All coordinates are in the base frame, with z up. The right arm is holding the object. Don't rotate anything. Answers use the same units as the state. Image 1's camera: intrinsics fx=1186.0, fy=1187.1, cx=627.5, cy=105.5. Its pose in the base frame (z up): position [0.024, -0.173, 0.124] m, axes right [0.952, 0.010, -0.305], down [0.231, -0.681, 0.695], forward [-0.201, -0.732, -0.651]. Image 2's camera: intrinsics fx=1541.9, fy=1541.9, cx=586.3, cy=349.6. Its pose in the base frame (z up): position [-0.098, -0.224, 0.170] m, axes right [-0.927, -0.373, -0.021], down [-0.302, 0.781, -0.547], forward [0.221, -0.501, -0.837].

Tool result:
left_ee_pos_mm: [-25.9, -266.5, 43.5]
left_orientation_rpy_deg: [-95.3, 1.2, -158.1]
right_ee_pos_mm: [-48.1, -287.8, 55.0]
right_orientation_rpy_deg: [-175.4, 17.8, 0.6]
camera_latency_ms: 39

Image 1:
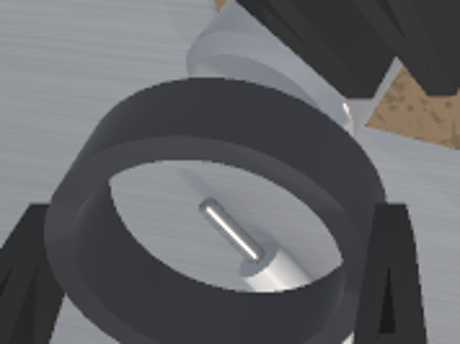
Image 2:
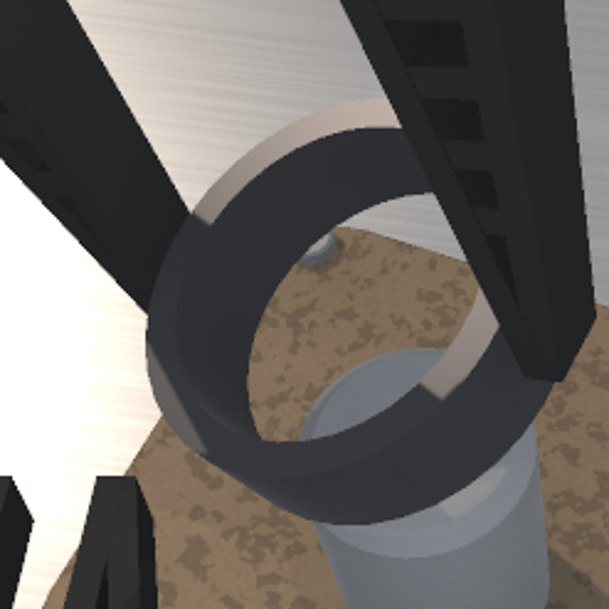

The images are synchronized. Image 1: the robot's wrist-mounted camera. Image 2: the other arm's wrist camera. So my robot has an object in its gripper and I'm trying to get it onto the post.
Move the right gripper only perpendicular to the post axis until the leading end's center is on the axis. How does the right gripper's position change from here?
[-2.5, 3.4, 0.0]
